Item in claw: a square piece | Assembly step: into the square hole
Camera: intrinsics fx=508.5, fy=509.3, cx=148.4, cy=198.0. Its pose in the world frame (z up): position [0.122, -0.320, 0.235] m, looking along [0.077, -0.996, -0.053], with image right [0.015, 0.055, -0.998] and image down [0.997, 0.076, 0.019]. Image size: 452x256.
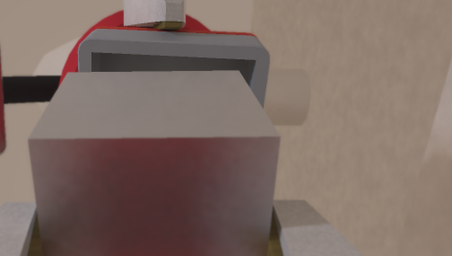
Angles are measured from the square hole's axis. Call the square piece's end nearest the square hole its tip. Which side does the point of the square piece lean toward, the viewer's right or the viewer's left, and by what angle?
The viewer's left, 3°

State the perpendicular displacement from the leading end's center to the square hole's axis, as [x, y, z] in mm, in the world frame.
[3.0, -0.8, -3.4]

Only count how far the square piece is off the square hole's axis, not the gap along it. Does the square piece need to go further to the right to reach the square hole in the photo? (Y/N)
Y

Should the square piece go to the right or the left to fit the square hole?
It should go to the right.

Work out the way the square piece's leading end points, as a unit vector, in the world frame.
[-0.39, -0.92, -0.06]

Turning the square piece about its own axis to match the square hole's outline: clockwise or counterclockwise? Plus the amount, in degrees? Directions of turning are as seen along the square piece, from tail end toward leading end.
clockwise, 3 degrees

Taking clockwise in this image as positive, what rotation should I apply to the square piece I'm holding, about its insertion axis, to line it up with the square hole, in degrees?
+3°

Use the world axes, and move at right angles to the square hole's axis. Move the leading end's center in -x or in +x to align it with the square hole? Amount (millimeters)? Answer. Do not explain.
+x, 3.0 mm

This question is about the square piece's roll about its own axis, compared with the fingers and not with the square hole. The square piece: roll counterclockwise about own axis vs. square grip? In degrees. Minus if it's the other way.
0

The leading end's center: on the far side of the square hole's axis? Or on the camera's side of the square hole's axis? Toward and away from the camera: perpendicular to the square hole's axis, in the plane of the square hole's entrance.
camera's side

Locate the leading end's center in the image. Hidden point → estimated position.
(153, 151)

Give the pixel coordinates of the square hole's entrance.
(168, 134)

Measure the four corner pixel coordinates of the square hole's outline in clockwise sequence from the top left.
(91, 52), (256, 60), (237, 207), (93, 198)

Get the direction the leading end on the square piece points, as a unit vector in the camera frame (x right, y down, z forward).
[0.00, -0.46, 0.89]

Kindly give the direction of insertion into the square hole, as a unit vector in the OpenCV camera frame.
[0.06, -0.45, 0.89]

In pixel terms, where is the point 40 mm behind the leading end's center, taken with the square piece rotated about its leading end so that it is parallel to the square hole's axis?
(142, 226)

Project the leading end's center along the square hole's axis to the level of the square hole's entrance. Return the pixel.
(157, 124)
